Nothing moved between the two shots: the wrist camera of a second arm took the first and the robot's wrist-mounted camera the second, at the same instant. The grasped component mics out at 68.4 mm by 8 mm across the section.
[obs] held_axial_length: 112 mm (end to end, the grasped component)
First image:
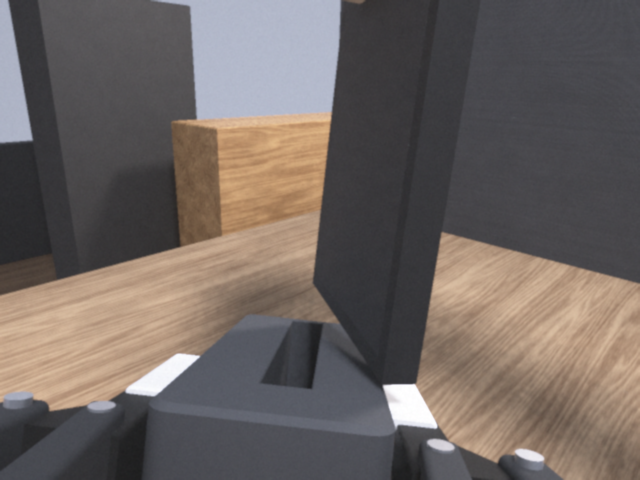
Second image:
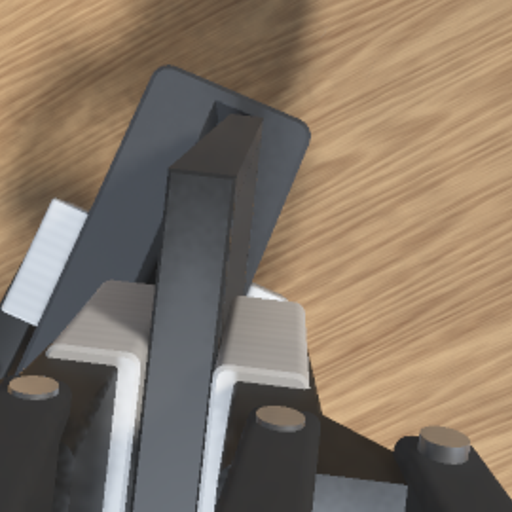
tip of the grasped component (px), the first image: (352, 323)
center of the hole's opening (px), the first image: (299, 345)
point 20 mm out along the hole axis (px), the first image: (306, 274)
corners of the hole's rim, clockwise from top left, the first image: (292, 320), (322, 323), (311, 388), (259, 382)
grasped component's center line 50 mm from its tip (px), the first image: (375, 143)
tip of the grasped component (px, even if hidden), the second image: (231, 256)
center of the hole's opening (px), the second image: (178, 237)
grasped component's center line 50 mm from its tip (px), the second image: (213, 314)
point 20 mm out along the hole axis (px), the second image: (172, 238)
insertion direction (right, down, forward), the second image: [-0.03, 0.18, 0.98]
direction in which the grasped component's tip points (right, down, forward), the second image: [0.03, 0.00, 1.00]
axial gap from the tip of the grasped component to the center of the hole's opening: 7.6 mm
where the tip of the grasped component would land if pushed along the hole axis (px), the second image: (231, 255)
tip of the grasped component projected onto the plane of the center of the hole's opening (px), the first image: (349, 349)
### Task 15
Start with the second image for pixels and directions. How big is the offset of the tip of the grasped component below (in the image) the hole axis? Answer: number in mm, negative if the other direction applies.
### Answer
4.3
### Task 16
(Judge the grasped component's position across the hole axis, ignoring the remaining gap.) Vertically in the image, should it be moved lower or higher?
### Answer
Higher
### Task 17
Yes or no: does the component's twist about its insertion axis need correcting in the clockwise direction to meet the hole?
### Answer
Yes
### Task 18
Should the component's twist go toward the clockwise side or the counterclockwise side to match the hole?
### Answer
clockwise
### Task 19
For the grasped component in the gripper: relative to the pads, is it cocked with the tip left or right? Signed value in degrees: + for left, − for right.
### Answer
0
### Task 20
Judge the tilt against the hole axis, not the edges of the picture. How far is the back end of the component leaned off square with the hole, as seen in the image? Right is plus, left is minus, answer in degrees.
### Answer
-3°
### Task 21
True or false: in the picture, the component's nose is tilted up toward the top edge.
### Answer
True
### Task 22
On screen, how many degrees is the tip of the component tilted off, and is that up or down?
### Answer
11°, up
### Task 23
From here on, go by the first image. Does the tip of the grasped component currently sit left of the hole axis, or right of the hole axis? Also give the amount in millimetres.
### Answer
right, 14.0 mm
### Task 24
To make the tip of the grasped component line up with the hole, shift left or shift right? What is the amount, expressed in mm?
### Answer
left, 14.0 mm
